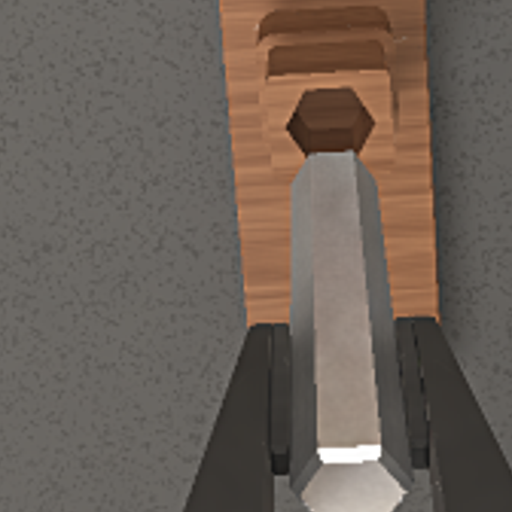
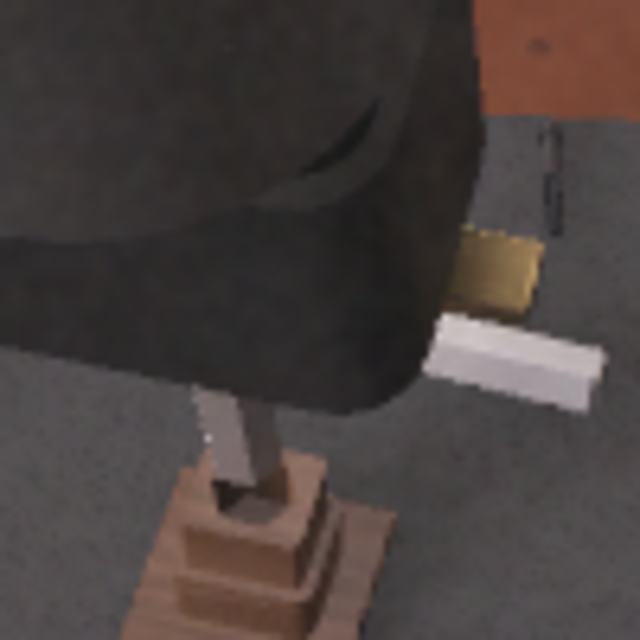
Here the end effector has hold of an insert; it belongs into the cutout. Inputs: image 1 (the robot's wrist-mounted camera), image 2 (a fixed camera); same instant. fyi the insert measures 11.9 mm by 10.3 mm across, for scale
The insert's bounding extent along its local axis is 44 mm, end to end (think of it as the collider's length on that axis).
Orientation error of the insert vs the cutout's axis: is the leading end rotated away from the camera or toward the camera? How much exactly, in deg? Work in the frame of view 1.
toward, 10°
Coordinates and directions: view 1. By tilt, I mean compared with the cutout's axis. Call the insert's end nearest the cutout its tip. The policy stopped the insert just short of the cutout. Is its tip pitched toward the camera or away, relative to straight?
Its tip is pitched toward the camera.
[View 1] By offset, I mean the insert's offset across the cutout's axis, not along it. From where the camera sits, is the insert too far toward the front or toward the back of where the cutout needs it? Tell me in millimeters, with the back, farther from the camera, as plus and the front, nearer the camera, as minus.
+2.0 mm
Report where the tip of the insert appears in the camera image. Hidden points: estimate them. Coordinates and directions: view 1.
(333, 179)
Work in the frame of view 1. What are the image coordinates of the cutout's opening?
(330, 125)
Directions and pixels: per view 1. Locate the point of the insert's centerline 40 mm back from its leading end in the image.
(350, 453)
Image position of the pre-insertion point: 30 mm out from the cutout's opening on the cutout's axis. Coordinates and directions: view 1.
(338, 241)
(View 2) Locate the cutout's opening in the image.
(253, 491)
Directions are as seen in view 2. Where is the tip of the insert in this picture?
(245, 454)
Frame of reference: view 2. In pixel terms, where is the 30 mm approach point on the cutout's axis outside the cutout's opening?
(245, 371)
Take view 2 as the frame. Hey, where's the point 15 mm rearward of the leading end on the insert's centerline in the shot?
(235, 408)
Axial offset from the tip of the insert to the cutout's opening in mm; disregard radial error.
12.2 mm
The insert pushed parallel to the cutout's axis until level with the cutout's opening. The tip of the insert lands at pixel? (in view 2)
(249, 501)
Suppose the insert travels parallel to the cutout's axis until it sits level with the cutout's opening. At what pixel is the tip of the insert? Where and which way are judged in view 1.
(330, 137)
